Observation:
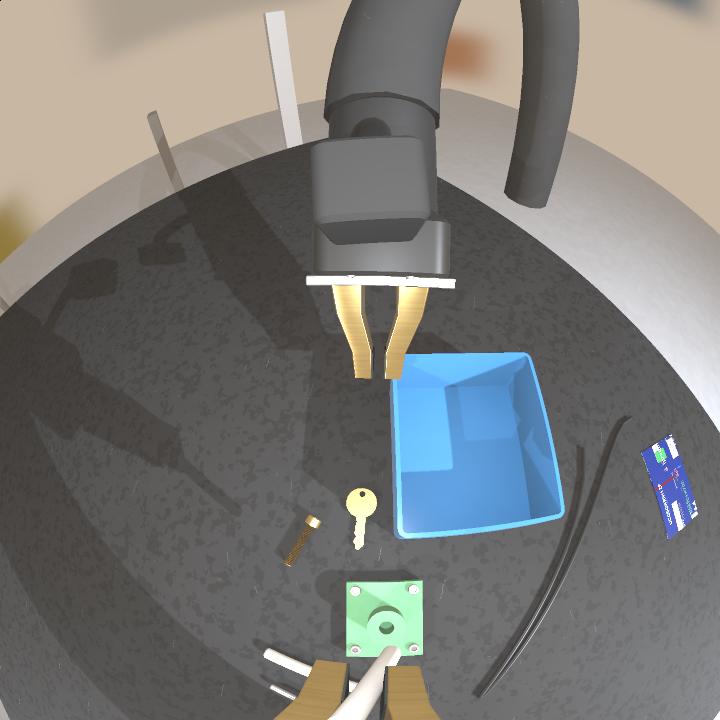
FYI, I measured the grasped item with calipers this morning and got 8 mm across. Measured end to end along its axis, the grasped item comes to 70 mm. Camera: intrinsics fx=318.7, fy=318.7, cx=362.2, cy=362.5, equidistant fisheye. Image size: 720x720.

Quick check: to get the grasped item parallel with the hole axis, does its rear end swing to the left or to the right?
Right
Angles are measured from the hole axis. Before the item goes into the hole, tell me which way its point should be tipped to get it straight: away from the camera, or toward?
Toward
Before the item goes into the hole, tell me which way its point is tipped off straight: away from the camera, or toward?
Away
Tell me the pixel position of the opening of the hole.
[386, 627]
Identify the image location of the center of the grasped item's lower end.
[392, 652]
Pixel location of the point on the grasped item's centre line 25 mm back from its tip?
[380, 672]
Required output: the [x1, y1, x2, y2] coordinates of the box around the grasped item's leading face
[385, 646, 399, 658]
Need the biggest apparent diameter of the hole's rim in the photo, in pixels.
15
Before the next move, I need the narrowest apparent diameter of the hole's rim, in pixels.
13
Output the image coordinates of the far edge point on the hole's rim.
[387, 634]
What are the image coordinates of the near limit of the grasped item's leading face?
[391, 646]
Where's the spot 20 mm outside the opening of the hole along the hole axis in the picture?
[387, 637]
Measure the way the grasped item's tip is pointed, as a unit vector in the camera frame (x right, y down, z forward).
[0.25, 0.53, 0.81]
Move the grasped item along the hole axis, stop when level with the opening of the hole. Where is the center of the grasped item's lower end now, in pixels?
[388, 628]
